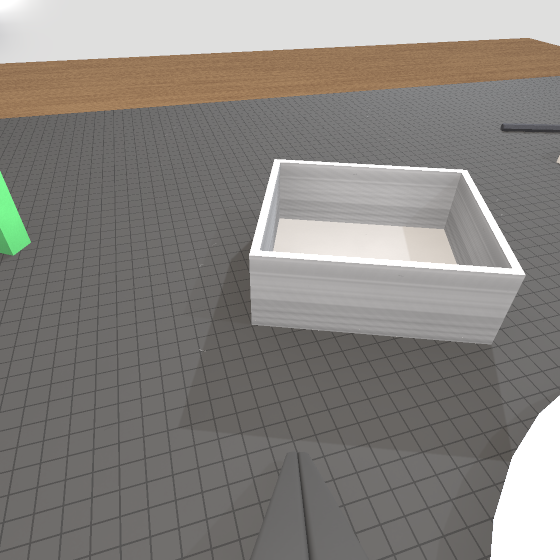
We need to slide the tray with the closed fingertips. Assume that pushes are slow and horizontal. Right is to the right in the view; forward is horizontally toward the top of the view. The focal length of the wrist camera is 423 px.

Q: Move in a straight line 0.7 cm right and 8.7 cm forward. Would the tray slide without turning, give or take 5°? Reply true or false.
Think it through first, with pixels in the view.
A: The push goes from (297, 457) to (306, 295).
In the view, it goes mostly up.
The center of mass is at (367, 248). Projected to the push's height, it's at (365, 263).
The push's line passes left of the center of mass.
Pushing up, left of the center of mass, turns it clockwise.
Answer: false

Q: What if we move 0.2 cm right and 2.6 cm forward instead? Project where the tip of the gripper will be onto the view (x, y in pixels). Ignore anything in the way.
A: (300, 395)

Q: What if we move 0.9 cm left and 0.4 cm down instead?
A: (271, 462)

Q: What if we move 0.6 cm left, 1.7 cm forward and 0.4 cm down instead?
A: (280, 420)

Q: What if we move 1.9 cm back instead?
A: (299, 513)
